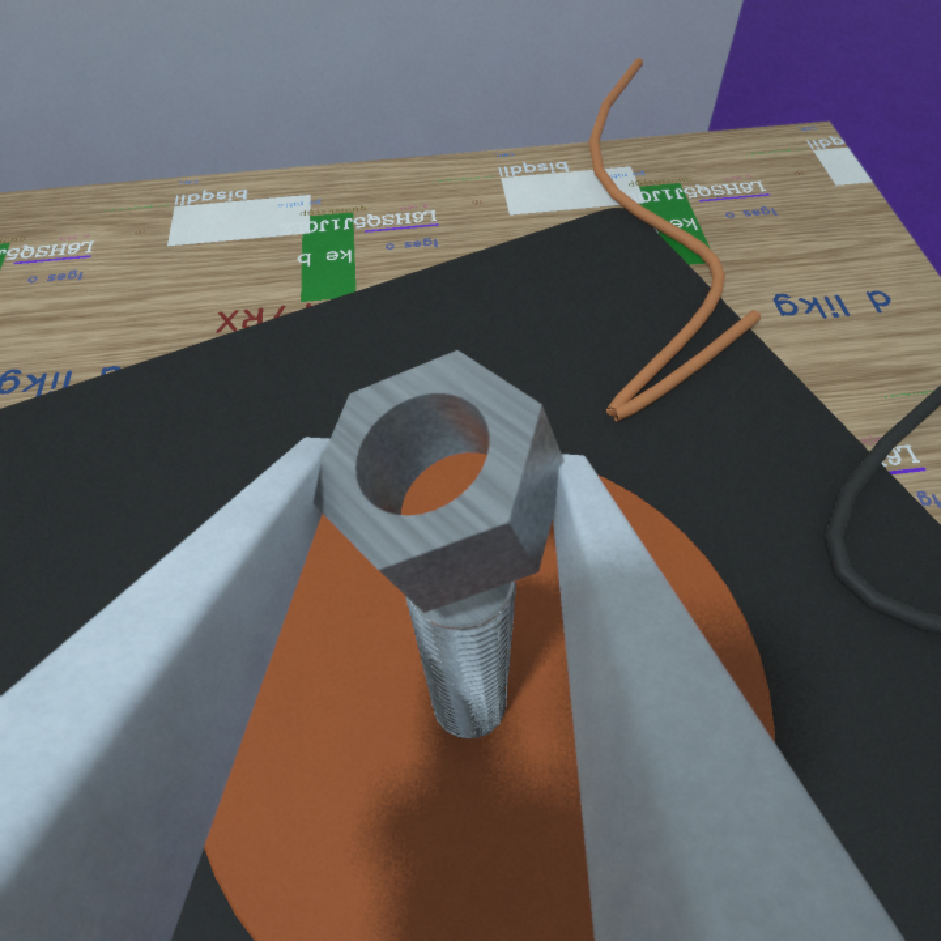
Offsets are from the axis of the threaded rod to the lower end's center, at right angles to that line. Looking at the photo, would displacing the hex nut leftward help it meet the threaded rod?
Yes
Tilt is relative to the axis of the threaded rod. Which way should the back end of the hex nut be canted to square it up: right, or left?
It should be canted right.
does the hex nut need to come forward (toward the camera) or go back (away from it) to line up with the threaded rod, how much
forward, 7.2 mm
